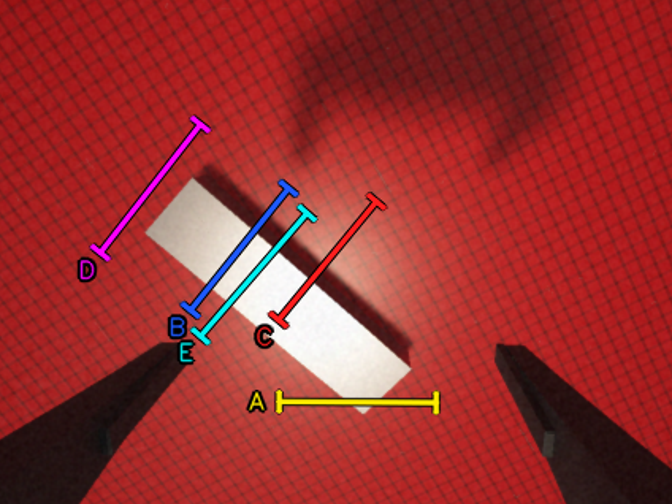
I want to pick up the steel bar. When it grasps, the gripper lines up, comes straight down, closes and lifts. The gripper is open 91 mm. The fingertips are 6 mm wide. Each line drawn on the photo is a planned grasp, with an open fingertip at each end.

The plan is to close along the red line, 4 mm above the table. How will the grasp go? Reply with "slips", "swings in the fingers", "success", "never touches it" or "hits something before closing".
hits something before closing
